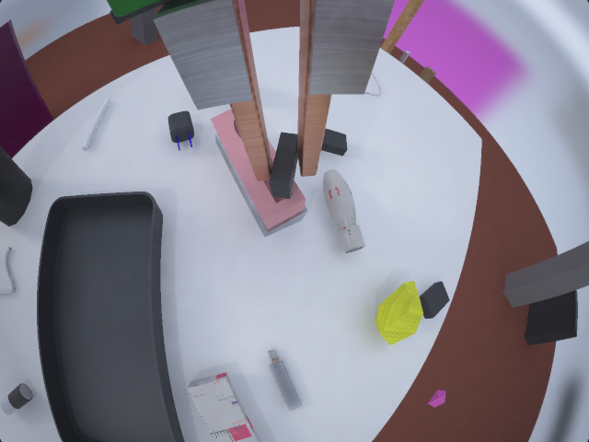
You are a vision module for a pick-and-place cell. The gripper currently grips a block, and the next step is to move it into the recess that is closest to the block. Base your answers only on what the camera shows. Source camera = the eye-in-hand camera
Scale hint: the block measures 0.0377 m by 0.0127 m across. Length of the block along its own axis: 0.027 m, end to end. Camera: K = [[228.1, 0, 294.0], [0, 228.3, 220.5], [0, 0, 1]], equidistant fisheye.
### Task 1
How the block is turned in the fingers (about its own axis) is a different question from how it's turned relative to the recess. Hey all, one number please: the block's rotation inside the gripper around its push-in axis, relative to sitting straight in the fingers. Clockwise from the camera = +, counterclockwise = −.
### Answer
16°
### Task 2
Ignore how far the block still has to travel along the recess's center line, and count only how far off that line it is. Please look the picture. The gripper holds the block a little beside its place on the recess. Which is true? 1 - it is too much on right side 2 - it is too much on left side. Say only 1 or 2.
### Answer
1
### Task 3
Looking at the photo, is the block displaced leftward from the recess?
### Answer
No
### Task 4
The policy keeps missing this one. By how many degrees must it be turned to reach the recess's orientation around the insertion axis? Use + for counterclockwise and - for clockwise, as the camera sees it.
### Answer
39°
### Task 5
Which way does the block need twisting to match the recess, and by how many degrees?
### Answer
Counterclockwise, 39°
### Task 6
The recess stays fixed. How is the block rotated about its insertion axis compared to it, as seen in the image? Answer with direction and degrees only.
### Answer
clockwise 39 degrees
